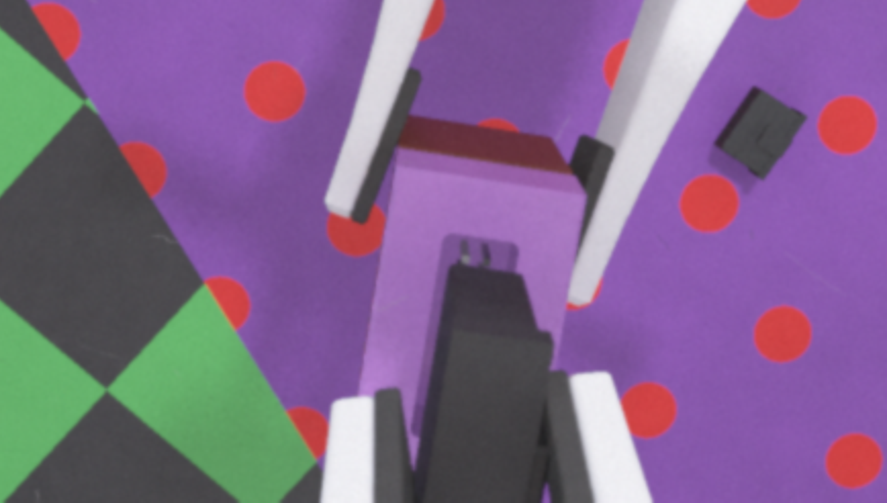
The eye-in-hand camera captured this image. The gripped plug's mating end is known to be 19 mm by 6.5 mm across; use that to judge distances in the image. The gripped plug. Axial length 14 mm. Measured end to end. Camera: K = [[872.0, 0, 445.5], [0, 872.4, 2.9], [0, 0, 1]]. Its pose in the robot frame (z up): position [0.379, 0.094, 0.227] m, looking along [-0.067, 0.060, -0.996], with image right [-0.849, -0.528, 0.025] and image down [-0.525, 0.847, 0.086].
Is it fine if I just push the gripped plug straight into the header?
Yes. It's lined up and straight, so guide it straight in.
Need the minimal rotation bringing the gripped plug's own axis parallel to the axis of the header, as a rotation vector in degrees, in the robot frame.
[0, 0, 0]
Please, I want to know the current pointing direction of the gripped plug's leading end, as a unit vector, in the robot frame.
[0.00, 0.00, -1.00]
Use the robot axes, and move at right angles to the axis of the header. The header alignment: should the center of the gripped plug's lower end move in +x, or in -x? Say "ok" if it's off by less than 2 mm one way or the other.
ok
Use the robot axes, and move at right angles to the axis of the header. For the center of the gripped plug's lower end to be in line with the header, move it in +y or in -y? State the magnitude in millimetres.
0.0 mm
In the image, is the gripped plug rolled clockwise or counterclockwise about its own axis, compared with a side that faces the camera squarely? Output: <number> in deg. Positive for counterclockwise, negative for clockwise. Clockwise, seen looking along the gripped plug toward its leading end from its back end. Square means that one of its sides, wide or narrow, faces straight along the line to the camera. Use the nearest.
-15
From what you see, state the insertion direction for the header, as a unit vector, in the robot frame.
[0.00, 0.00, -1.00]
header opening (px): x=464, y=340
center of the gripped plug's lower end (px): x=468, y=374
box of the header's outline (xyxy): [408, 231, 520, 447]
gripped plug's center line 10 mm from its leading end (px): x=475, y=444
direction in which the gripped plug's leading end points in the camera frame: [-0.02, -0.08, 1.00]
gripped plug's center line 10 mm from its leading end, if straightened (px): x=474, y=444
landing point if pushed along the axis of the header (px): x=465, y=341
